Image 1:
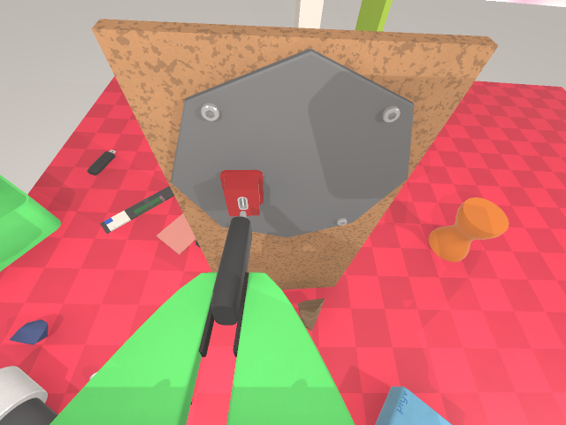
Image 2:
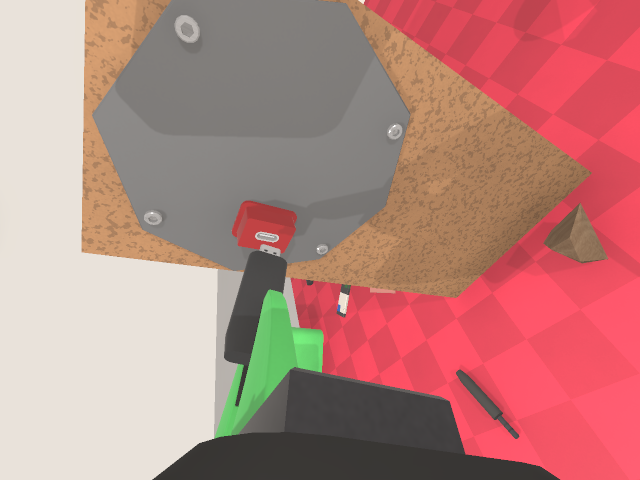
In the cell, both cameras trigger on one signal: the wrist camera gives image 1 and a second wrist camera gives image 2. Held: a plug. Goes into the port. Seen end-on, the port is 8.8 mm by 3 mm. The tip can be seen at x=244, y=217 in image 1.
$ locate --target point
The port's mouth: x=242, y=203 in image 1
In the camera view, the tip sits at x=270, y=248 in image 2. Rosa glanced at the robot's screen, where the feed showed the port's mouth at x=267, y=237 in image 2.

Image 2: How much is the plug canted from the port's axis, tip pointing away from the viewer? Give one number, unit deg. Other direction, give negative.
+2
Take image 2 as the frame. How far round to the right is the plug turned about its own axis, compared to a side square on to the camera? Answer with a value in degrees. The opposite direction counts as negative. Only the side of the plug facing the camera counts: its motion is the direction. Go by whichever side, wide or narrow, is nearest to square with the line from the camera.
+8
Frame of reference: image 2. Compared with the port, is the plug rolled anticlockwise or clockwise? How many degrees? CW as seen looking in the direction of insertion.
3 degrees anticlockwise
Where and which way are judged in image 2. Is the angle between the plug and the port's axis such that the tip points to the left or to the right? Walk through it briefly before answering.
Tip at x=270, y=248
30 mm back along its center line: x=257, y=311
If it were straight, that would be at x=282, y=310
The difference has a component of 25.5 px to the left
At about 3.16 px/mm, that's 25.5 / 3.16 = 8.1 mm
Its tail end leans asin(8.1 / 30) = 16° that way, so its tip points to the right
So: right
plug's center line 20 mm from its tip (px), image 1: x=237, y=251
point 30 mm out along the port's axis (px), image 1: x=241, y=264
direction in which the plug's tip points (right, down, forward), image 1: [0.00, -0.66, 0.76]
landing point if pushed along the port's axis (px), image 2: x=268, y=236
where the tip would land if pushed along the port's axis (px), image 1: x=244, y=204
